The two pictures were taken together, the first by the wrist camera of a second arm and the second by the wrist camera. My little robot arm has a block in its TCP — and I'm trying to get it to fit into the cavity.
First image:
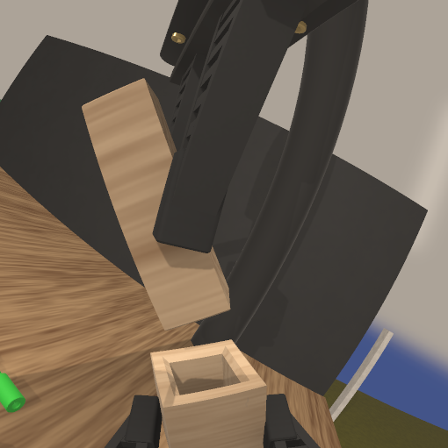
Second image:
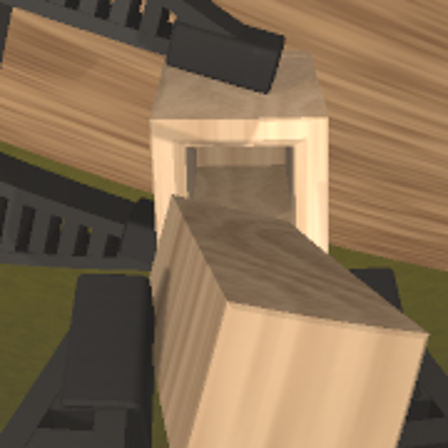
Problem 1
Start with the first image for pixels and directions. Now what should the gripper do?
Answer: Tilt the block's back end 18° to the right and 5° toward the viewer, pivoting on its leading end. Twist it 17° anticlockwise, as seen from its back end. Move the block 4.3 mm away from the viewer. Then push it straight in.

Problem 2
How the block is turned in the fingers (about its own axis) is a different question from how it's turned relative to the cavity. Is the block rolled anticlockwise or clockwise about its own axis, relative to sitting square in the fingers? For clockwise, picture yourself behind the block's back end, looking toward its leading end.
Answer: Clockwise

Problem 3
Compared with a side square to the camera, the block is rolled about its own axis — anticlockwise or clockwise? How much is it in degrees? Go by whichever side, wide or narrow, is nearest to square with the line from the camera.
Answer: Clockwise, 11°
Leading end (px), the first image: (199, 309)
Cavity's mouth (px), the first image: (202, 368)
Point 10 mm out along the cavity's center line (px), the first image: (200, 343)
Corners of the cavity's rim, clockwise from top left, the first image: (168, 358), (221, 349), (241, 378), (179, 391)
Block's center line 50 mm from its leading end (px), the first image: (136, 143)
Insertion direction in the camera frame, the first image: [0.03, 0.99, 0.11]
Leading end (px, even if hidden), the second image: (215, 262)
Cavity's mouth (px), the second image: (241, 199)
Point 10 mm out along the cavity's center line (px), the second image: (242, 224)
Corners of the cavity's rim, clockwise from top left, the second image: (184, 151), (295, 149), (296, 243), (189, 246)
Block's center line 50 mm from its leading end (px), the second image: (276, 366)
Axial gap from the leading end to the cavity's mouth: 24.0 mm
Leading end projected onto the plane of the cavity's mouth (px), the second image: (217, 197)
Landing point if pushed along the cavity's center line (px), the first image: (204, 375)

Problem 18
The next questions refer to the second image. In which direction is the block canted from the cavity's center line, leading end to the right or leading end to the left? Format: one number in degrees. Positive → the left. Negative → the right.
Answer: 8

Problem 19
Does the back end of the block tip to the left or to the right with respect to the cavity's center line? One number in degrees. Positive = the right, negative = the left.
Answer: 8

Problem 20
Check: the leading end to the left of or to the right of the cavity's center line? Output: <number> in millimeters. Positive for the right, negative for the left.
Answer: -4.3

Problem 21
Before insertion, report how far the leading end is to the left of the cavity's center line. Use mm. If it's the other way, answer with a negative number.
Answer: 4.3
